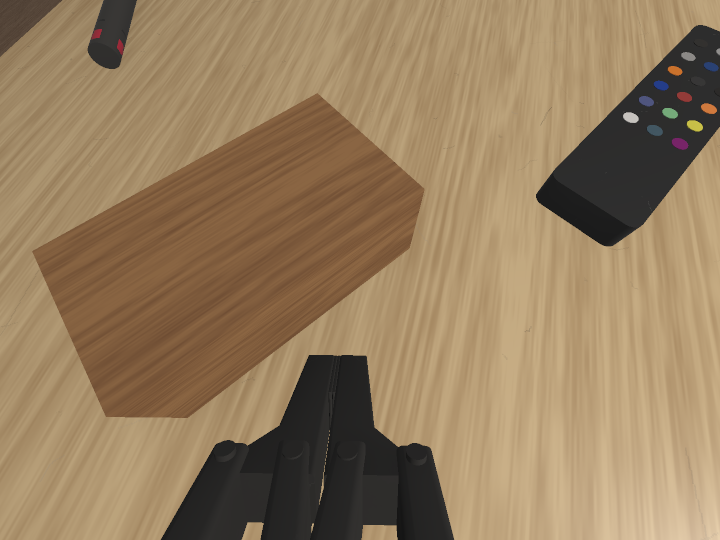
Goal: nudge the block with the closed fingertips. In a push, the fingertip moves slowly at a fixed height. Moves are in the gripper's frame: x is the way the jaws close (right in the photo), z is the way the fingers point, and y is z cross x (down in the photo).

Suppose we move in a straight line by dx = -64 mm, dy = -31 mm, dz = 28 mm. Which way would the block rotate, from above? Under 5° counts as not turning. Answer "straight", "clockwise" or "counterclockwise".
clockwise
